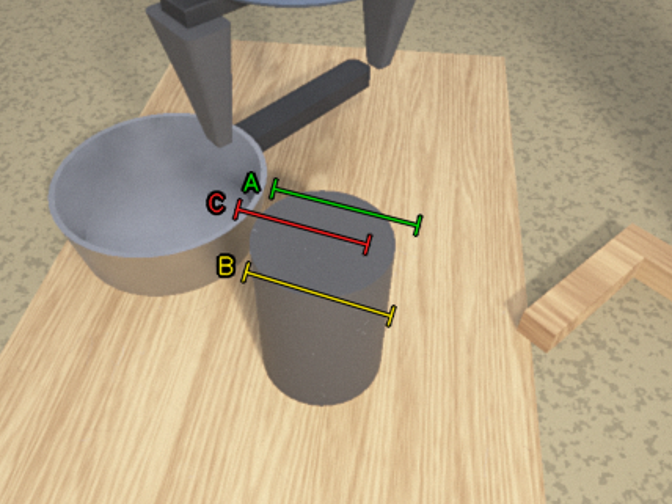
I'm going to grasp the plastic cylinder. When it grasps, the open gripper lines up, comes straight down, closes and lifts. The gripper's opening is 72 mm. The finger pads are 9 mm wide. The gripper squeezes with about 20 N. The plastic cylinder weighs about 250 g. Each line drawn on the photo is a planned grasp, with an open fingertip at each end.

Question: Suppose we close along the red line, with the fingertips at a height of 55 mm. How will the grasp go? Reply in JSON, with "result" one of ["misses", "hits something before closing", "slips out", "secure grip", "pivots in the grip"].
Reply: {"result": "hits something before closing"}
